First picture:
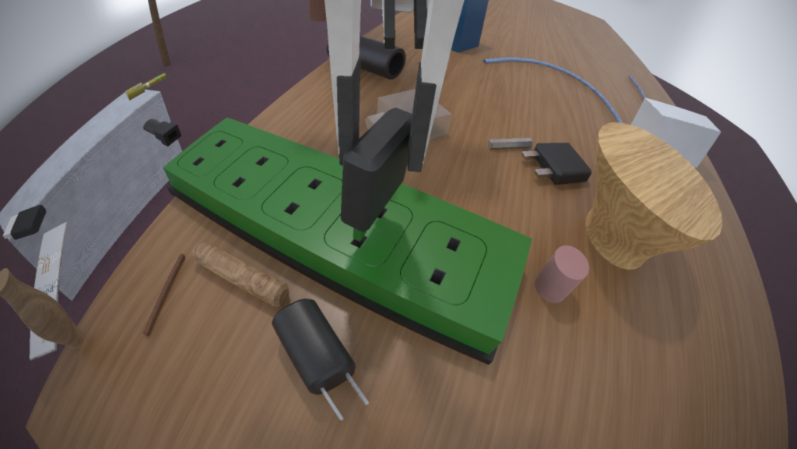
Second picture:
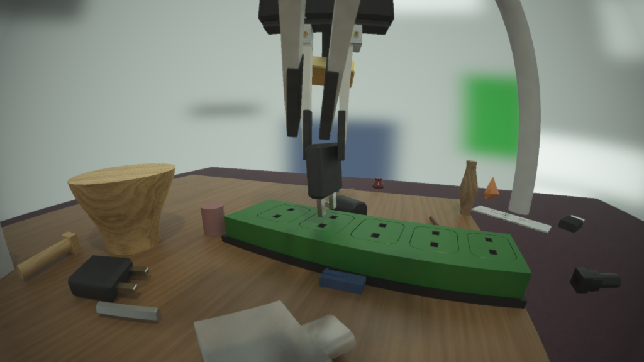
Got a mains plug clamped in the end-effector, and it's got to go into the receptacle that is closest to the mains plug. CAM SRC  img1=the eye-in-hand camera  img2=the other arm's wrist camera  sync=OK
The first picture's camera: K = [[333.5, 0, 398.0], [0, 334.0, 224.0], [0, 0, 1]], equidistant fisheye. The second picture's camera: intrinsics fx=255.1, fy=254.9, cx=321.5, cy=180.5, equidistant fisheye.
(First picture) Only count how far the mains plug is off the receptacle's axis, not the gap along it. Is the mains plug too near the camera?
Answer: Yes
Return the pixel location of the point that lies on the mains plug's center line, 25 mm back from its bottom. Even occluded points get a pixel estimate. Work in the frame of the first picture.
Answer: (375, 186)
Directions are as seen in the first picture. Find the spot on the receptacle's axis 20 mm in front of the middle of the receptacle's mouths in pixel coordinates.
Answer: (370, 199)
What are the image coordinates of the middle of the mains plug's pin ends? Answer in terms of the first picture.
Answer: (370, 220)
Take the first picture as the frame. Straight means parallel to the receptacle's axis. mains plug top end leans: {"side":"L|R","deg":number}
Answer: {"side":"R","deg":4}
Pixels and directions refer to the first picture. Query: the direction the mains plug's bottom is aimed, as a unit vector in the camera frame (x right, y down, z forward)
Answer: [-0.16, 0.60, 0.79]
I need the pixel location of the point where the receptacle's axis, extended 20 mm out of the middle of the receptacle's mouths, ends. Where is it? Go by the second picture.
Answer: (328, 197)
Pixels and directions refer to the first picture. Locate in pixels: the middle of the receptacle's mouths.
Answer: (369, 225)
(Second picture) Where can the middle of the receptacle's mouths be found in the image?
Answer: (327, 221)
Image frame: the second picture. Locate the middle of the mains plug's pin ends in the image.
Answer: (327, 211)
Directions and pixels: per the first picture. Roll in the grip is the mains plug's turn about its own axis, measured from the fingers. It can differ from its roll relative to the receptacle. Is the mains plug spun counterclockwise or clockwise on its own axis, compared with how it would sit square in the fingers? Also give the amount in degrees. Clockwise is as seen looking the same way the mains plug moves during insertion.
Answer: 23 deg clockwise
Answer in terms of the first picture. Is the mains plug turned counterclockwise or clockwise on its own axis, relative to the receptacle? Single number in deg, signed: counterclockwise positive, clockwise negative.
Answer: 1
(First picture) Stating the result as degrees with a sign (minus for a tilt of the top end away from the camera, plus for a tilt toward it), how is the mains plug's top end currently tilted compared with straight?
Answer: +2°
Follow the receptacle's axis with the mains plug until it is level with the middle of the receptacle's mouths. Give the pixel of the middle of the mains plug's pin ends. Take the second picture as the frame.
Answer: (327, 220)
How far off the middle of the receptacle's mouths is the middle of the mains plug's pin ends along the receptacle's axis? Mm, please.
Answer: 7.1 mm
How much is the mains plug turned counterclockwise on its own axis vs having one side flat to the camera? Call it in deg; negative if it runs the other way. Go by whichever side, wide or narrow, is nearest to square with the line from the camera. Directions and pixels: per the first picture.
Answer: -22
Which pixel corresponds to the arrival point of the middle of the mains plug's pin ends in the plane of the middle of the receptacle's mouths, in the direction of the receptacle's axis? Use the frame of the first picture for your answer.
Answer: (370, 229)
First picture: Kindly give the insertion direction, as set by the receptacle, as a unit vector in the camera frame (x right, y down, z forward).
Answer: [-0.09, 0.63, 0.77]
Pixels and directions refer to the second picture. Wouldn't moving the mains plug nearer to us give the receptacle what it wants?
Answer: Yes
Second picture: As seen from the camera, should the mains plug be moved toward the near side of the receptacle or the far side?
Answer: near
